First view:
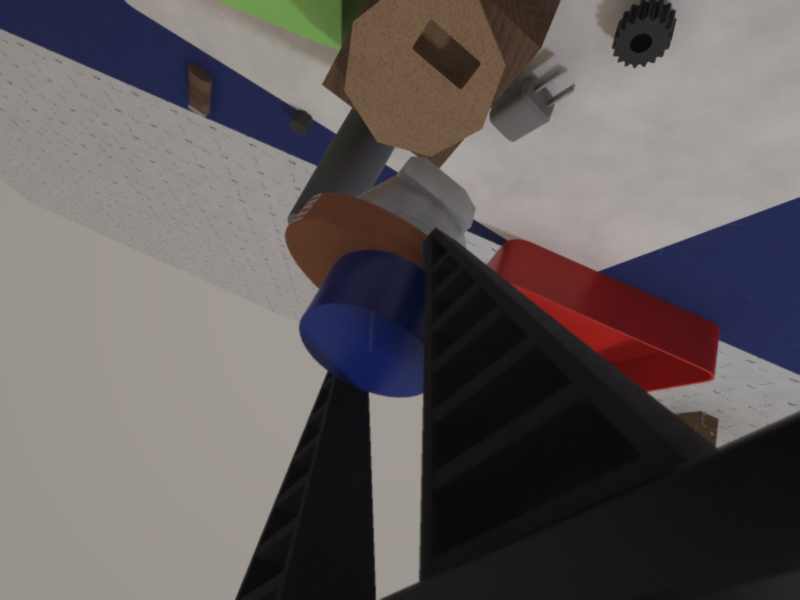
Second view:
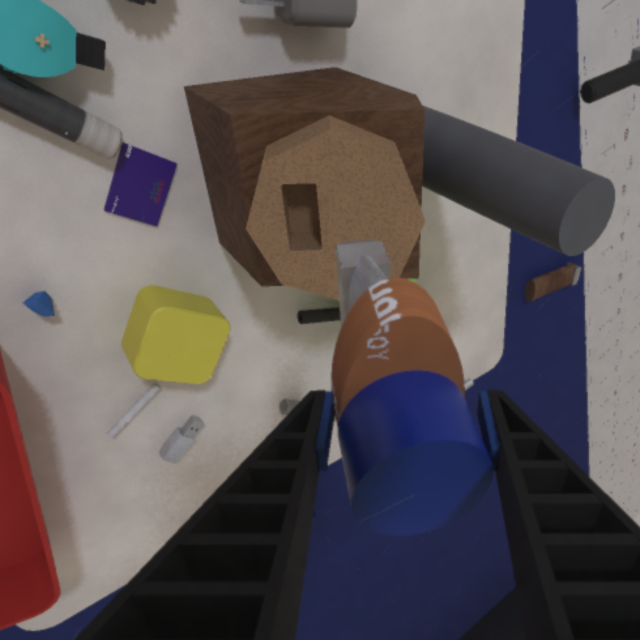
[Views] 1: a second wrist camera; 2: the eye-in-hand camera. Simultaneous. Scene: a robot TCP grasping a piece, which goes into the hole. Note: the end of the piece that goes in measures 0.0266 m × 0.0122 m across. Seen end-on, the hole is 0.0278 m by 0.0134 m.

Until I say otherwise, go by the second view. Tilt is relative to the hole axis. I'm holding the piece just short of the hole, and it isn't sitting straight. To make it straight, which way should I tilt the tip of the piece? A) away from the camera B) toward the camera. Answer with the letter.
A

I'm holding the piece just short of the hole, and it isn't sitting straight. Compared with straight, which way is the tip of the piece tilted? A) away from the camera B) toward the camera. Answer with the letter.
B

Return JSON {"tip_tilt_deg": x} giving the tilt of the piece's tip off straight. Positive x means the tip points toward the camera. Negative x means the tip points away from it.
{"tip_tilt_deg": 5}

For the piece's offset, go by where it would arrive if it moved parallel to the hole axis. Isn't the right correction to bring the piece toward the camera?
No

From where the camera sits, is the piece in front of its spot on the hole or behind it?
in front

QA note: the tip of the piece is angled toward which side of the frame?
Left

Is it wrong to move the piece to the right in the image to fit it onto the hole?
Yes
